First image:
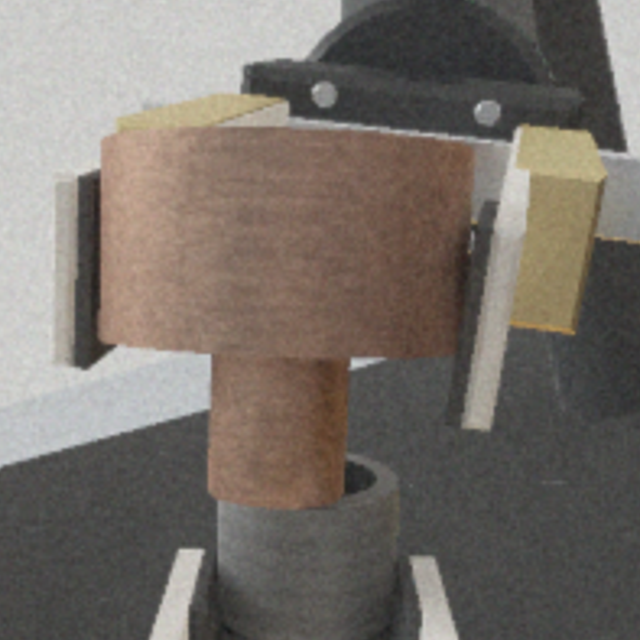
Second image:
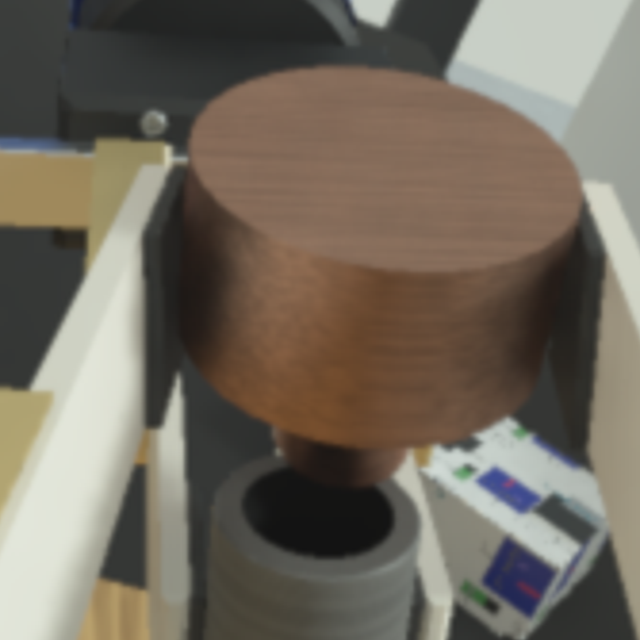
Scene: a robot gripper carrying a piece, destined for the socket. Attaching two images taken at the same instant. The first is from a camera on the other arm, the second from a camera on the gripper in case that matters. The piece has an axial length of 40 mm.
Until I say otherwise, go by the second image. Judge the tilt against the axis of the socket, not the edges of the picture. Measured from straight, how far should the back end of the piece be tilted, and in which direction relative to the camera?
8°, away from the camera
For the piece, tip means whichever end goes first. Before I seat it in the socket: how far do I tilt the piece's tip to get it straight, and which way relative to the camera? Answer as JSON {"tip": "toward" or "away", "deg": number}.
{"tip": "toward", "deg": 8}
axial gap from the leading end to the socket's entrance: 1.3 mm
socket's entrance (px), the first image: [309, 475]
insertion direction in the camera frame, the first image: [-0.02, 0.94, 0.35]
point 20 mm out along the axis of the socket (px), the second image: [337, 354]
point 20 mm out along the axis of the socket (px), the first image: [314, 322]
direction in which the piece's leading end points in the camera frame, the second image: [-0.11, 0.87, 0.48]
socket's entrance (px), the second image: [318, 509]
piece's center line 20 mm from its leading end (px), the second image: [362, 308]
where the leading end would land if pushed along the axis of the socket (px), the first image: [275, 504]
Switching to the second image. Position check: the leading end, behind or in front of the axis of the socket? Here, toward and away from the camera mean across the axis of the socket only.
behind
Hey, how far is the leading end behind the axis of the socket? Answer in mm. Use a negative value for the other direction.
+12.2
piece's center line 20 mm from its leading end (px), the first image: [281, 327]
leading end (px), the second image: [341, 442]
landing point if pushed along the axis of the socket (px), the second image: [339, 451]
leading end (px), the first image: [275, 495]
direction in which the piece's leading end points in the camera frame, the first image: [-0.03, 0.98, 0.20]
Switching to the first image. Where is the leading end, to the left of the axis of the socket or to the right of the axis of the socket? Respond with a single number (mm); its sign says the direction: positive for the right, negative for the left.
-4.1
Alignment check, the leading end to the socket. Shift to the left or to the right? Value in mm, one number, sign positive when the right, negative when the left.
+4.1
